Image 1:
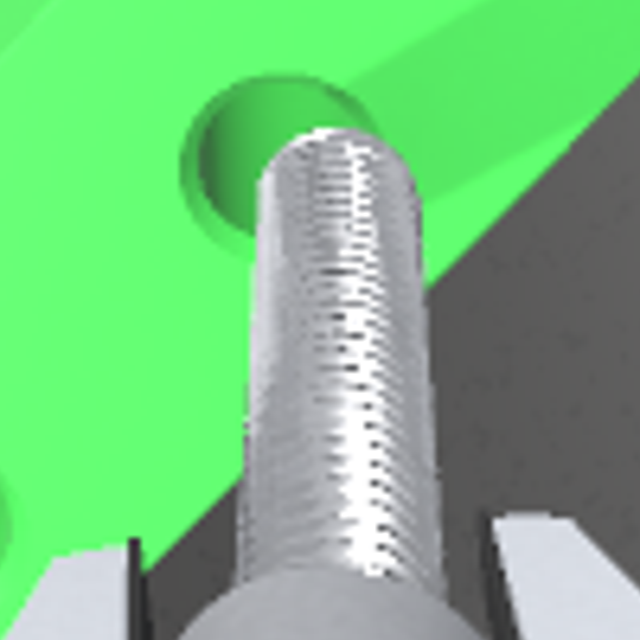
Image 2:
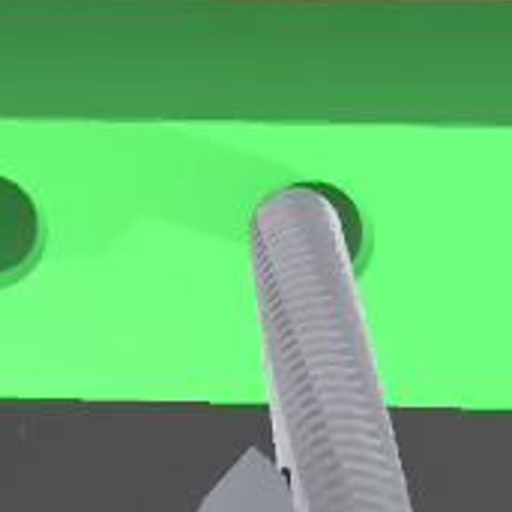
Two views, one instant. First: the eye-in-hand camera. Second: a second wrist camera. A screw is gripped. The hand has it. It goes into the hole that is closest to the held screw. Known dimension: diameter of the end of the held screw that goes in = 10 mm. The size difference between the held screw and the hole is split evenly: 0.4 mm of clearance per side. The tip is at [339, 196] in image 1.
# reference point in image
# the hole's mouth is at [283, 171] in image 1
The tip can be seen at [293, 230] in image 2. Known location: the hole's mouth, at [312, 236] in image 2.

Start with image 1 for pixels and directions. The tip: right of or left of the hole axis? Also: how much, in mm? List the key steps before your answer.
Tip at [339, 196], hole at [283, 171]
Gap along the axis ≈ 3.5 mm
Pushed straight in, it lands at [335, 173]
Its miss has a component of 51.1 px right
Scale that way ≈ 15.85 px/mm
Offset = 51.1 / 15.85 = 3.2 mm
Final answer: 3.2 mm right
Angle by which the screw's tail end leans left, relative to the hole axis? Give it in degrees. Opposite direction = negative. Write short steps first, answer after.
Tip at [339, 196]
30 mm back along its center line: [338, 476]
If it were straight, that would be at [386, 454]
The difference has a component of 50.0 px left
At about 20.02 px/mm, that's 50.0 / 20.02 = 2.5 mm
Its tail end leans asin(2.5 / 30) = 5° that way, so its tip points right
Final answer: 5
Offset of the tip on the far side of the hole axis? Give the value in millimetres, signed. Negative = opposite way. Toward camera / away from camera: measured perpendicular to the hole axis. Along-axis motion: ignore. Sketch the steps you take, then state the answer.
Image 1: tip at [339, 196], hole at [283, 171]
Image 2: tip at [293, 230], hole at [312, 236]
Let g be the gap along the axis, d the offset away from image 1's camera, and s the offset to the right in image 1
s ≈ 3.2 mm
In image 1 it looks 1.9 mm out along the axis: 0.41 g + 0.91 d - 0.02 s = 1.9
In image 2 it looks -0.6 mm out along the axis: 0.48 g - 0.63 d - 0.61 s = -0.6
Solving: g = 3.6 mm, d = 0.6 mm
Final answer: 0.6
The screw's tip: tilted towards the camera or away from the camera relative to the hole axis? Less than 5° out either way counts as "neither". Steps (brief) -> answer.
Tip at [339, 196]
30 mm back along its center line: [338, 476]
If it were straight, that would be at [386, 454]
The difference has a component of 17.8 px away from the camera
At about 18.36 px/mm, that's 17.8 / 18.36 = 1.0 mm
Its tail end leans asin(1.0 / 30) = 2° that way, so its tip points towards the camera
Final answer: neither
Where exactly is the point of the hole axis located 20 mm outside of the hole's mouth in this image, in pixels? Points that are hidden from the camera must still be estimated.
[303, 322]
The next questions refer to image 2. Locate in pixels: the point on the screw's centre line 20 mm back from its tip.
[317, 355]
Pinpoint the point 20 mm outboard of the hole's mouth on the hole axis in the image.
[320, 353]
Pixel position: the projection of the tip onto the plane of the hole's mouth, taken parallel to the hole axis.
[292, 213]
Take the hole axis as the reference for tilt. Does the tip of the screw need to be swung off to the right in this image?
Yes.
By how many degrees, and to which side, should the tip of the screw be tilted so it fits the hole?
5° to the right
